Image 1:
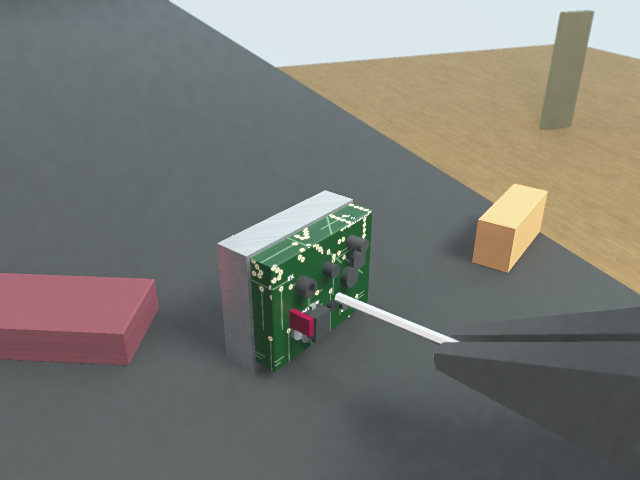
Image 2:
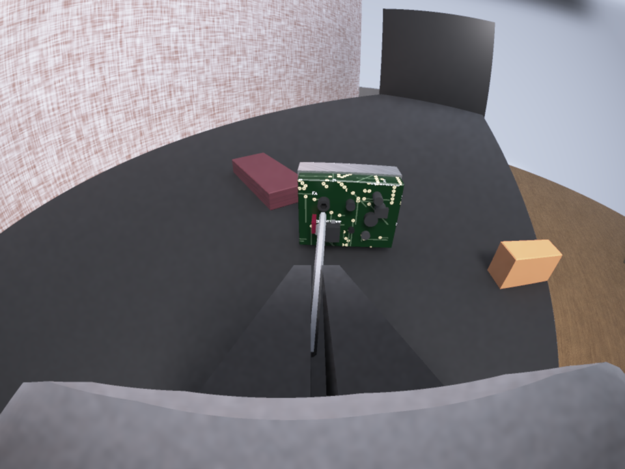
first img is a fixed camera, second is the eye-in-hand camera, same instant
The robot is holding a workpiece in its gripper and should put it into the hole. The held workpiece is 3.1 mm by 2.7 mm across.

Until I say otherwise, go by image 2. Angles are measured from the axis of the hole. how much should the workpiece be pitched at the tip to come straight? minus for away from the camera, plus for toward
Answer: +2°
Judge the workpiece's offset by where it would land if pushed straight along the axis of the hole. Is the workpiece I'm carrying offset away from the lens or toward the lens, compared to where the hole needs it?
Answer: It's offset toward the lens.
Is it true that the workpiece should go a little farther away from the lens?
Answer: Yes
